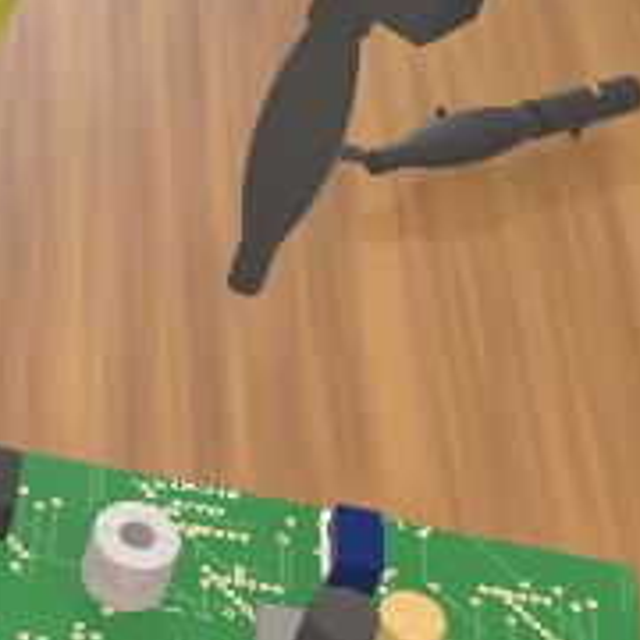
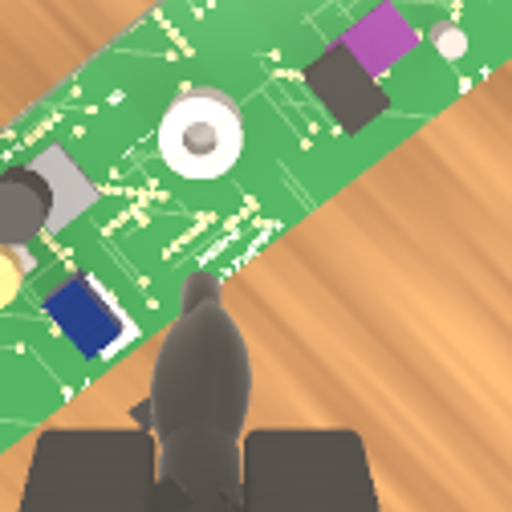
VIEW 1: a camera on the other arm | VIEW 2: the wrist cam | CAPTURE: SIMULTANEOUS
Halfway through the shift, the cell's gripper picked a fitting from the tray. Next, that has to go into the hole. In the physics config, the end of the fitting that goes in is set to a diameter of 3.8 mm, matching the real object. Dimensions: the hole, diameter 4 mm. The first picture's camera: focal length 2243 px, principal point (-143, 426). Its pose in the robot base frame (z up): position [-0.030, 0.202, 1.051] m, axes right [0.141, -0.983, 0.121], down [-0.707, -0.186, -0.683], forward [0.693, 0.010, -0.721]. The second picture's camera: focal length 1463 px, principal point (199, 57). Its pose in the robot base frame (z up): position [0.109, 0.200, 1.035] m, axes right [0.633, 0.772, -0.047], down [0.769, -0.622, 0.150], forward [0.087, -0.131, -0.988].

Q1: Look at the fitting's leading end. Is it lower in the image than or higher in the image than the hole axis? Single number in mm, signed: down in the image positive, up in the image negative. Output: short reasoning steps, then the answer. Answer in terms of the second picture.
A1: Tip at (201, 289), hole at (200, 139)
Gap along the axis ≈ 31.0 mm
Pushed straight in, it lands at (213, 204)
Its miss has a component of 65.7 px down in the image
Scale that way ≈ 8.7 px/mm
Offset = 65.7 / 8.7 = 7.6 mm
Answer: 7.6

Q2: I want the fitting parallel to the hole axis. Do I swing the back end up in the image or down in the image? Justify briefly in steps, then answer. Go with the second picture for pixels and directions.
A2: Tip at (201, 289)
30 mm back along its center line: (200, 462)
If it were straight, that would be at (182, 417)
The difference has a component of 45.2 px down in the image
At about 13.24 px/mm, that's 45.2 / 13.24 = 3.4 mm
Its back end leans asin(3.4 / 30) = 7° that way, so its tip points up in the image
Answer: Up

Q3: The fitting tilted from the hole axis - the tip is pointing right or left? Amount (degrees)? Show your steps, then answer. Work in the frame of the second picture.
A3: Tip at (201, 289)
30 mm back along its center line: (200, 462)
If it were straight, that would be at (182, 417)
The difference has a component of 17.9 px right
At about 13.93 px/mm, that's 17.9 / 13.93 = 1.3 mm
Its back end leans asin(1.3 / 30) = 2° that way, so its tip points left
Answer: Left, 2 degrees

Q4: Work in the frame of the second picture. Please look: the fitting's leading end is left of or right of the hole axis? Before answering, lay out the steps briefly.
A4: Tip at (201, 289), hole at (200, 139)
Gap along the axis ≈ 31.0 mm
Pushed straight in, it lands at (213, 204)
Its miss has a component of 13.9 px right
Scale that way ≈ 8.9 px/mm
Offset = 13.9 / 8.9 = 1.6 mm
Answer: Right
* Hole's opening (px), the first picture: (137, 534)
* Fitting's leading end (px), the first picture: (244, 285)
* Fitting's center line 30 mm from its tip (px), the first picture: (339, 19)
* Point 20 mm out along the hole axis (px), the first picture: (179, 404)
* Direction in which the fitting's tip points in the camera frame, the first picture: [-0.18, 0.75, 0.64]
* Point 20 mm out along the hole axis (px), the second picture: (190, 180)
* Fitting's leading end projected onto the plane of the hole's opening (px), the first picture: (173, 494)

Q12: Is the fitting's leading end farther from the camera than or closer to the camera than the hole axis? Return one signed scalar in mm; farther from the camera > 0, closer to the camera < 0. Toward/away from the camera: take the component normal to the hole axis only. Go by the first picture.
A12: 7.4
